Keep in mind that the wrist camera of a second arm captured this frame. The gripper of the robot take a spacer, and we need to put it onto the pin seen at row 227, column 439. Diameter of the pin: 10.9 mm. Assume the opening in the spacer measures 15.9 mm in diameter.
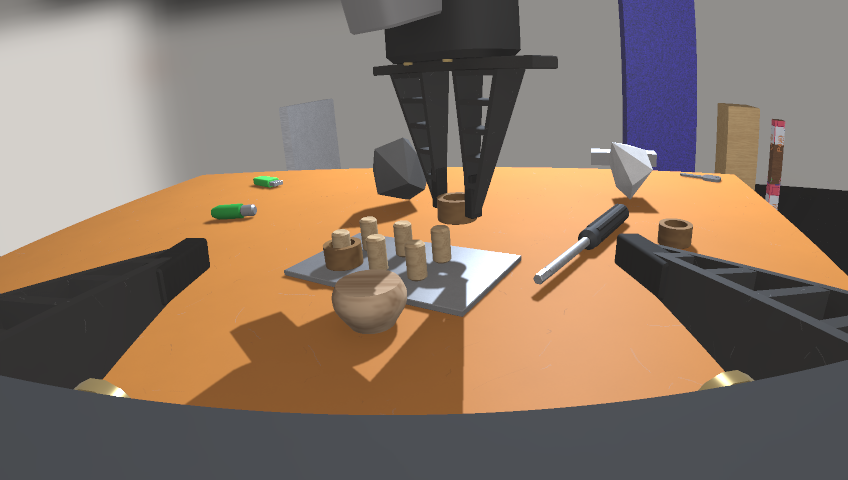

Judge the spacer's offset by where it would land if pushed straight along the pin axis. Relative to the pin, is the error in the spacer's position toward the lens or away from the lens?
Away from the lens

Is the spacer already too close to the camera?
No

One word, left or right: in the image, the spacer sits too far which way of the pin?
right

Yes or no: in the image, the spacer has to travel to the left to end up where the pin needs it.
Yes

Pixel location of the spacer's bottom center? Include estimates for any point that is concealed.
(457, 218)

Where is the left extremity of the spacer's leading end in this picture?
(437, 219)

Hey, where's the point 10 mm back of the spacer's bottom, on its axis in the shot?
(456, 202)

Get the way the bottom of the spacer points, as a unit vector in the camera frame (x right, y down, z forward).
[0.06, 0.94, 0.34]

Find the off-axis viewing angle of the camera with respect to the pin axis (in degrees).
72 deg

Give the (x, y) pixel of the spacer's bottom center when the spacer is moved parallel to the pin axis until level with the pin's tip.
(457, 221)
